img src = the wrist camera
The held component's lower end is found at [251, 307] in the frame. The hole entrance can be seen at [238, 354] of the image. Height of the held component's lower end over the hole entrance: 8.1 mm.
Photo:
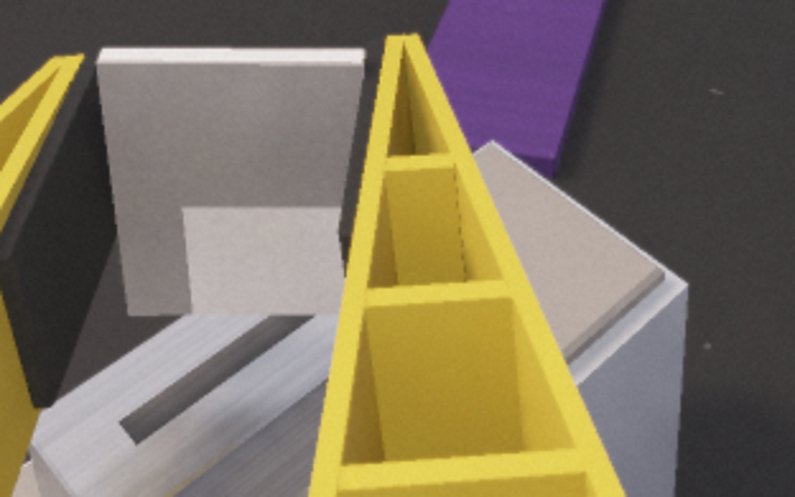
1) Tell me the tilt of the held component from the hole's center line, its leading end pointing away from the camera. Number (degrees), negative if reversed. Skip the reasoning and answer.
0
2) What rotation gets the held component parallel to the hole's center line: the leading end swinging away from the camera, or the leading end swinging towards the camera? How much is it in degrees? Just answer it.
0°
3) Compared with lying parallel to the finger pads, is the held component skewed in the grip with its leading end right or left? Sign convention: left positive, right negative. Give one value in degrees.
5
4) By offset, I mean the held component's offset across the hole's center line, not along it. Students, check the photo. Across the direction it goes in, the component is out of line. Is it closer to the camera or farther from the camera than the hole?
Closer
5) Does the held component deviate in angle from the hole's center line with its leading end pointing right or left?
left
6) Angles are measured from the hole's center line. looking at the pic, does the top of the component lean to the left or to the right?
right
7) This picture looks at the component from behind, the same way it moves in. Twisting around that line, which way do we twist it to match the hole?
Counterclockwise.
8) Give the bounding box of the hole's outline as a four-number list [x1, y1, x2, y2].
[117, 274, 347, 445]
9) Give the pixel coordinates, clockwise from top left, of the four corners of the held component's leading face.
[133, 300], [371, 298], [369, 315], [128, 317]
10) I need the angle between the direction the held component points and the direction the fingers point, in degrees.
88°
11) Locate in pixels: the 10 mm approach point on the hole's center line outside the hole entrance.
[228, 286]
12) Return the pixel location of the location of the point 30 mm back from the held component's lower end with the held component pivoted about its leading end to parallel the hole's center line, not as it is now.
[220, 76]
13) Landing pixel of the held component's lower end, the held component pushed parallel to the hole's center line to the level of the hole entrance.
[259, 362]
